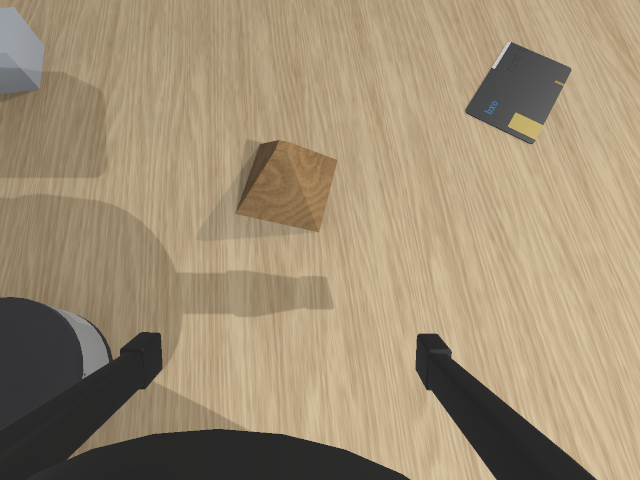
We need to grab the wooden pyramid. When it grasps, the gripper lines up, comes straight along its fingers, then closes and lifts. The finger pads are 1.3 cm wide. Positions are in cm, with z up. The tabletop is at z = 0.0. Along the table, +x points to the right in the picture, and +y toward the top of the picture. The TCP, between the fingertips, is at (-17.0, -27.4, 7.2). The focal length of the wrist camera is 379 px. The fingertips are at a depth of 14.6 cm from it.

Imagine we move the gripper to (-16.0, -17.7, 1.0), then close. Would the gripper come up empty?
Yes.

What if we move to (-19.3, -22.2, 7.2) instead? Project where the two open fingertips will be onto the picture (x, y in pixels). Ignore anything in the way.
(126, 226) and (351, 228)

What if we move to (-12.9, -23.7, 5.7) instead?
(276, 270) and (488, 271)

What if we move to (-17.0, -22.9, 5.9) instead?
(188, 253) and (399, 254)
